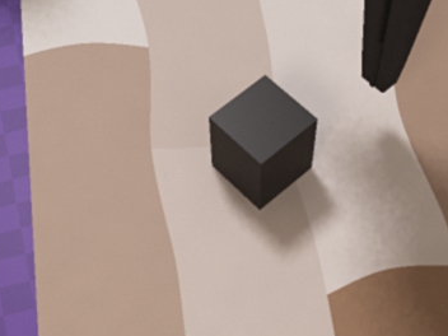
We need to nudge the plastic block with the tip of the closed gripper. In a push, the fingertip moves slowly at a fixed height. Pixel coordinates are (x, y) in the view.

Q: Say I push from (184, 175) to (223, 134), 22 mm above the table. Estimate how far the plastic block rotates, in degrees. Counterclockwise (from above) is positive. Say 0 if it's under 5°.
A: -12
